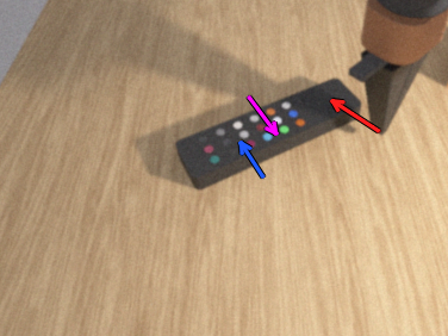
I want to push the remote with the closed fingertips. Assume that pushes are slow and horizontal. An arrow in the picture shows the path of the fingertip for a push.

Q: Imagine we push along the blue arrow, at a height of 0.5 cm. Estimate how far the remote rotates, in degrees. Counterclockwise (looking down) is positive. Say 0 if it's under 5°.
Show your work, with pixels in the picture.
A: The push goes from (262, 176) to (240, 142).
In the picture, it goes mostly up.
The center of mass is at (273, 128).
The push's line passes left of the center of mass.
Pushing up, left of the center of mass, turns it clockwise.
Answer: -20
